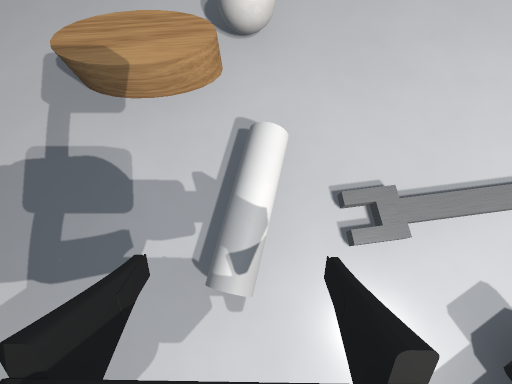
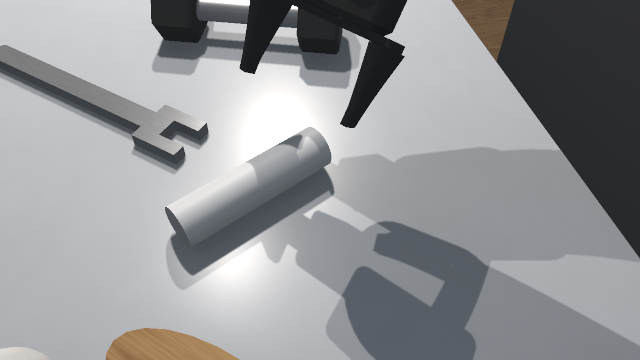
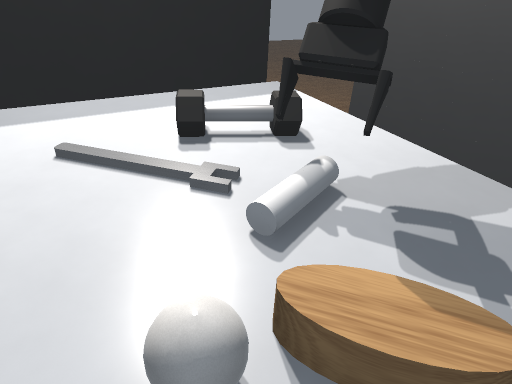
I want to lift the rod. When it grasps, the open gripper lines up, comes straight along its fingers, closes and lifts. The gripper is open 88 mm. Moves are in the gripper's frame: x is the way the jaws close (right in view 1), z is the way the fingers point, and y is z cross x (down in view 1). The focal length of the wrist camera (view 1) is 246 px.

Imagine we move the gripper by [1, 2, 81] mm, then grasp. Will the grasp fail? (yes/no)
no

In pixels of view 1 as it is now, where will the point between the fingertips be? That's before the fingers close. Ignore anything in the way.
[246, 202]

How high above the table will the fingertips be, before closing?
10 mm
